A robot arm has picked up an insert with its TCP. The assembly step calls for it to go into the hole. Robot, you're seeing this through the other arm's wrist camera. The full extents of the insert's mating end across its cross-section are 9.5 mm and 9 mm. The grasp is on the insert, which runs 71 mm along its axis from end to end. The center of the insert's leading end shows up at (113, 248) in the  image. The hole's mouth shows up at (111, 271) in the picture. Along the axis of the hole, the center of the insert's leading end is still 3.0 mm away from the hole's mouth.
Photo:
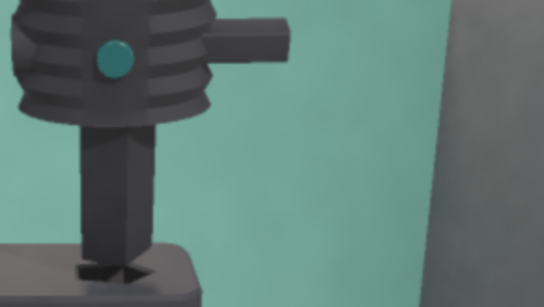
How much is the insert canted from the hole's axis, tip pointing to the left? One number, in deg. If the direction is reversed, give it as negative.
0

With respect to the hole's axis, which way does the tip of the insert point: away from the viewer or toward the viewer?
Away

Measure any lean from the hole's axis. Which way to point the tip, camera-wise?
Toward the camera.
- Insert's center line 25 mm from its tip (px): (114, 54)
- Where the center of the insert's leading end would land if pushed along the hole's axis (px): (113, 271)
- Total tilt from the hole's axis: 16 degrees
